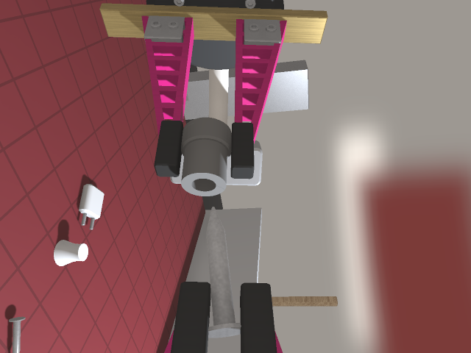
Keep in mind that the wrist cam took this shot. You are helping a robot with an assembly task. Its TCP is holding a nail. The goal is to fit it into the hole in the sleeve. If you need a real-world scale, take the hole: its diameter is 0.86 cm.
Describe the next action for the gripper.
Swing the nail's back end 7° to the left, pivoting on its tip. Shift the nail 3.6 mm to the left and 2.3 mm away from the viewer. Then push it straight in.
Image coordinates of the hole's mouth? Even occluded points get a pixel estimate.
[203, 185]
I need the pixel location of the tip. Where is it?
[213, 207]
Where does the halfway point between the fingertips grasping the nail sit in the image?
[225, 290]
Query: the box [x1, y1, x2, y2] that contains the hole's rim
[191, 178, 216, 191]
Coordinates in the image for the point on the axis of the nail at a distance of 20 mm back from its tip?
[218, 266]
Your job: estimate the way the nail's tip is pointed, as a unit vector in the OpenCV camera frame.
[-0.12, -0.83, 0.55]
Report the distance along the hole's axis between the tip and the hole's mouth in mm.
9.8 mm
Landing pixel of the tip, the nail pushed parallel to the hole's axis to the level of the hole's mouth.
[214, 182]
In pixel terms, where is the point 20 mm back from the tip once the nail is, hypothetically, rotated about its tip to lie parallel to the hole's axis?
[210, 266]
